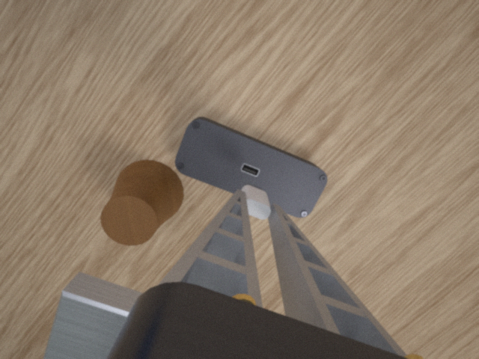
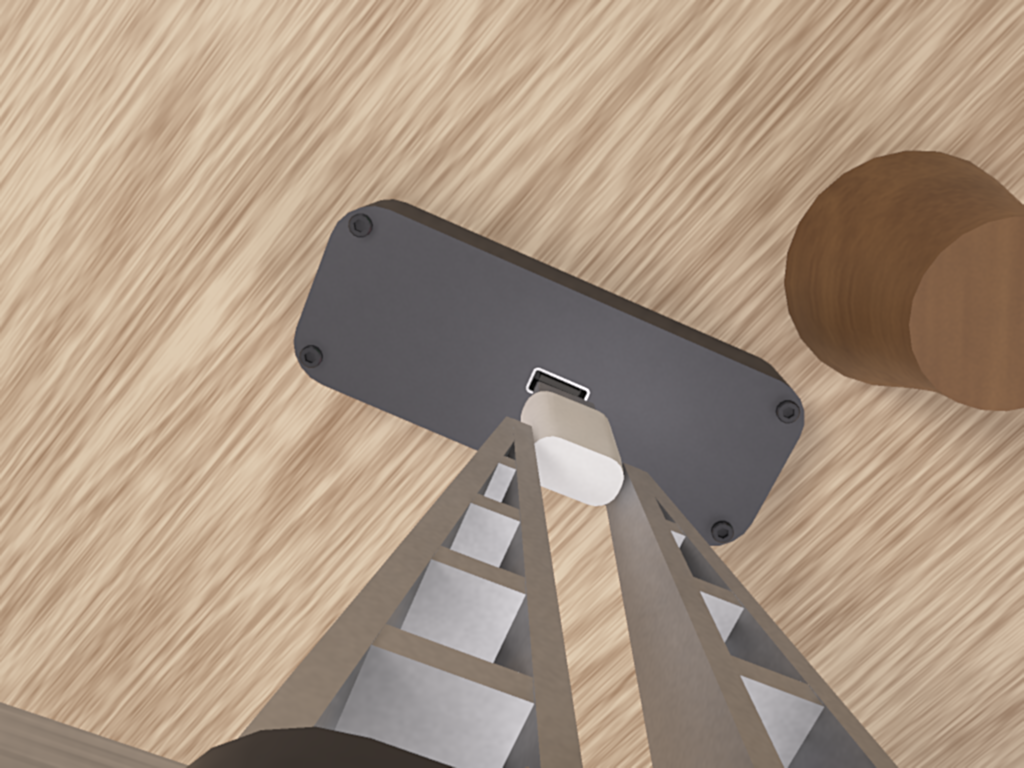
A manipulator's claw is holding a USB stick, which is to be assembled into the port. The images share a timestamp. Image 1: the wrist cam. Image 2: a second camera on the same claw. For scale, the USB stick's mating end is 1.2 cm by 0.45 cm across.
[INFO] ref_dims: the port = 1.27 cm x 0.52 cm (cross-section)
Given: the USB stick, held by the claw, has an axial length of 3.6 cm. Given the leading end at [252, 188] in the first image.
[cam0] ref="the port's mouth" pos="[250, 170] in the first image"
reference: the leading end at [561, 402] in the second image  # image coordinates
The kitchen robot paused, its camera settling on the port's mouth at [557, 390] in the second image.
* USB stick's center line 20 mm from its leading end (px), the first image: [254, 198]
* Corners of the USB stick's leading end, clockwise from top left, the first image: [245, 181], [262, 188], [259, 194], [243, 187]
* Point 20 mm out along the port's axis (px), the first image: [253, 178]
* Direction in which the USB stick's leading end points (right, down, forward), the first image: [0.00, -0.29, 0.96]
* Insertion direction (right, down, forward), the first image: [-0.06, -0.31, 0.95]
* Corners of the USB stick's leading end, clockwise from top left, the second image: [538, 380], [594, 403], [585, 423], [529, 400]
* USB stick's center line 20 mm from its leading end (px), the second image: [568, 437]
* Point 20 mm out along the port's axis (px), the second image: [556, 417]
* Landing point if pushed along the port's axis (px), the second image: [562, 369]
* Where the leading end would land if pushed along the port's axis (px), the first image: [249, 176]
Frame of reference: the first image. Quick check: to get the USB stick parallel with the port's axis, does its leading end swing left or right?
Left
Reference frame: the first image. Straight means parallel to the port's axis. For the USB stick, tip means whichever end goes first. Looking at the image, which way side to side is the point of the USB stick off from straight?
Right
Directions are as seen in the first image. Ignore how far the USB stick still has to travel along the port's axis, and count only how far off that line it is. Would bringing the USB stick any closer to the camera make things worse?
No
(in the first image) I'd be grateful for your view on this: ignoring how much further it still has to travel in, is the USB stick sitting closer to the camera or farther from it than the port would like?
farther
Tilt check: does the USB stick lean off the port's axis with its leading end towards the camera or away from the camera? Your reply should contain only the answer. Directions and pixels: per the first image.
Away
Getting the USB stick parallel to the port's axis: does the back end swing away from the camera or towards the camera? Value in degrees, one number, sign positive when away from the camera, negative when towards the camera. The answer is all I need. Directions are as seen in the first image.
2
